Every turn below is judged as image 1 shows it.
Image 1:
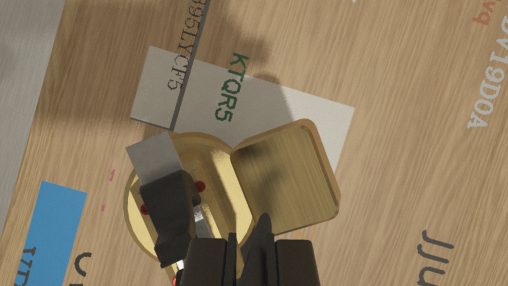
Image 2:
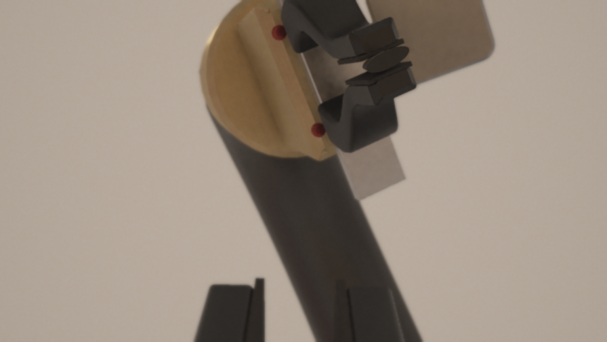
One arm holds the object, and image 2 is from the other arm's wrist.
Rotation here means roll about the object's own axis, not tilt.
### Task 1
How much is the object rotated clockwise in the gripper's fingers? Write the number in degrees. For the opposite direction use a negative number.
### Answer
5
